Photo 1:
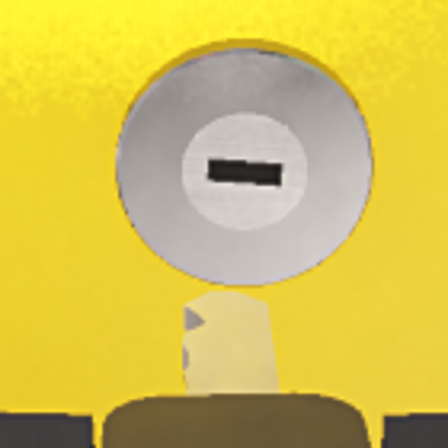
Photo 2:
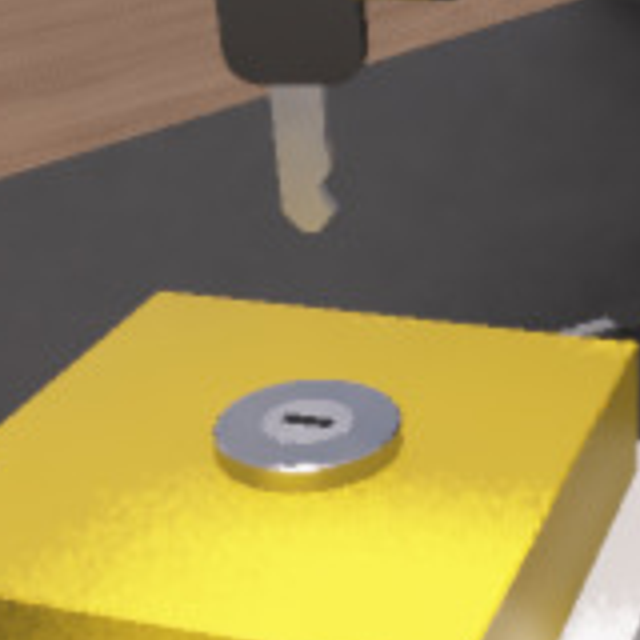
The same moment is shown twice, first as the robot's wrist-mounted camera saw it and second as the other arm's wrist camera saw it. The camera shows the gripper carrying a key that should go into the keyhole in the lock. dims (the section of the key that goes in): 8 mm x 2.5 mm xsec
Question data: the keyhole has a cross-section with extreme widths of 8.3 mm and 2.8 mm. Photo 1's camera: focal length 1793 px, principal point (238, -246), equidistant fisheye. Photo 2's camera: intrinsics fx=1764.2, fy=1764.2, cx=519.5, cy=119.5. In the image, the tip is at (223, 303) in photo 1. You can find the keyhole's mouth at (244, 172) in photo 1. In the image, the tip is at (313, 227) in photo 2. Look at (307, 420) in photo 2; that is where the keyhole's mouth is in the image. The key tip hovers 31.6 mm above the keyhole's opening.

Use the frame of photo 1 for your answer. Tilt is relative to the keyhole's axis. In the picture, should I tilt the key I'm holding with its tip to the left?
No
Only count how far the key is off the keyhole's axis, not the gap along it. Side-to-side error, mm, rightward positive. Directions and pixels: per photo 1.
-2.6 mm
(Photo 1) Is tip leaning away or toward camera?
away
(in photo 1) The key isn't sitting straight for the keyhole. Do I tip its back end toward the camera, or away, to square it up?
Away
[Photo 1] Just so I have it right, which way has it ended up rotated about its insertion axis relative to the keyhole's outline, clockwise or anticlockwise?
Anticlockwise
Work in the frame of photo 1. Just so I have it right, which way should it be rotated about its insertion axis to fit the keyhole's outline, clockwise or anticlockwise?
Clockwise
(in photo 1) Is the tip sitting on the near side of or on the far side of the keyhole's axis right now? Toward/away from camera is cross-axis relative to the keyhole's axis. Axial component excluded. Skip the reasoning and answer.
Far side
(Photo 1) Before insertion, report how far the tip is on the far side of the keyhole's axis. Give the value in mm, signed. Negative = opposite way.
1.0
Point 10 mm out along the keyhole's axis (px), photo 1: (246, 206)
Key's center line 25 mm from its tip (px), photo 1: (232, 424)
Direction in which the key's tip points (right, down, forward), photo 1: [-0.04, -0.11, 0.99]
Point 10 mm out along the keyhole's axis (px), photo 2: (303, 361)
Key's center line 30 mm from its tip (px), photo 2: (293, 34)
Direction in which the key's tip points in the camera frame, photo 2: [0.05, 0.94, 0.34]
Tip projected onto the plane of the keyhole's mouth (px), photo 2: (325, 418)
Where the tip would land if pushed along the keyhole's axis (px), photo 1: (221, 181)
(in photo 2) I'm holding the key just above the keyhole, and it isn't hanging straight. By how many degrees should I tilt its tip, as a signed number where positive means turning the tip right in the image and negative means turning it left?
-2°
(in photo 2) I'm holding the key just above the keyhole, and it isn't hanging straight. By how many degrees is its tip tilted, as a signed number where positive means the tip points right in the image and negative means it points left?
2°
